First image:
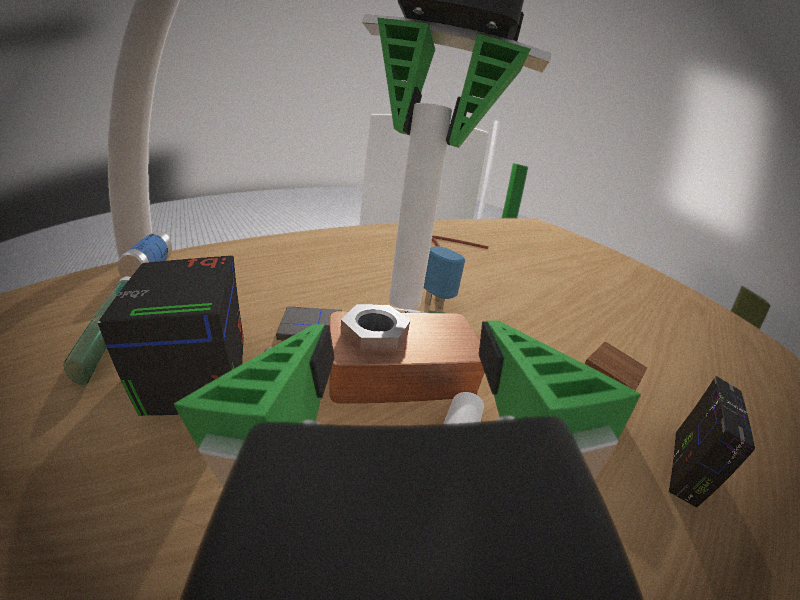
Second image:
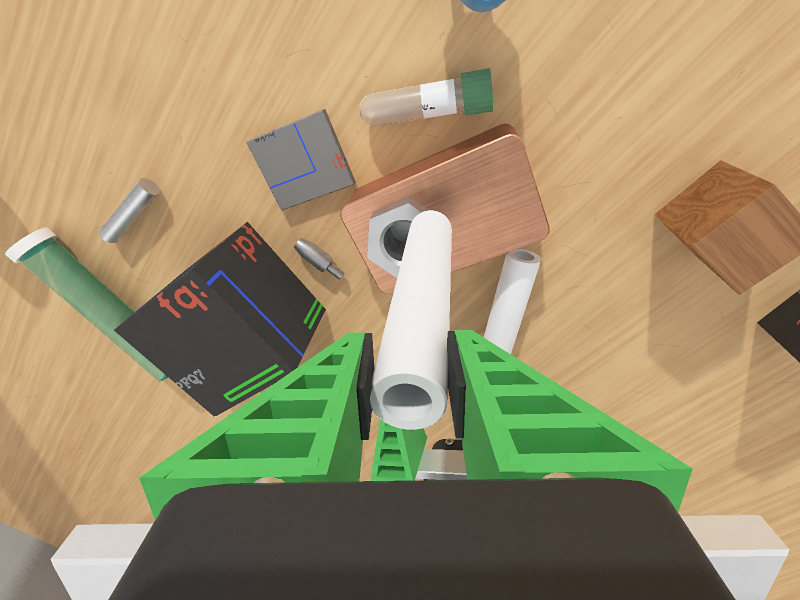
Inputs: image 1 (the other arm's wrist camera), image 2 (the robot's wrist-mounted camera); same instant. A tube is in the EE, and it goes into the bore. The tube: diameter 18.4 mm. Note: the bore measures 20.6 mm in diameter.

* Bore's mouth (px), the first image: [376, 319]
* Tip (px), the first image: [404, 301]
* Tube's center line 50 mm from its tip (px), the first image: [417, 216]
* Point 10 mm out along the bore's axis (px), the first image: [377, 304]
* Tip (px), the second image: [430, 230]
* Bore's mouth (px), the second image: [404, 243]
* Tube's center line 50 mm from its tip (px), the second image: [423, 284]
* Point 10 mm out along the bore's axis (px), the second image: [402, 252]
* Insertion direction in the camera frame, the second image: [0.11, -0.51, 0.86]
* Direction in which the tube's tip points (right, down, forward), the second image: [0.11, -0.51, 0.86]
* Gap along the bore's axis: 9.8 mm
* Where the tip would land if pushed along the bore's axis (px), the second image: [431, 222]
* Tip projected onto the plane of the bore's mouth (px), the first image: [402, 315]
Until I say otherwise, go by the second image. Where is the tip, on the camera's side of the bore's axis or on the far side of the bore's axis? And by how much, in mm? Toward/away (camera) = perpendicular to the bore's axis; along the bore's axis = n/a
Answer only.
Camera's side, 13.0 mm
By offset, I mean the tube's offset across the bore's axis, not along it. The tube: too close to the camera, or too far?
Too close
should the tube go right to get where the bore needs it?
no
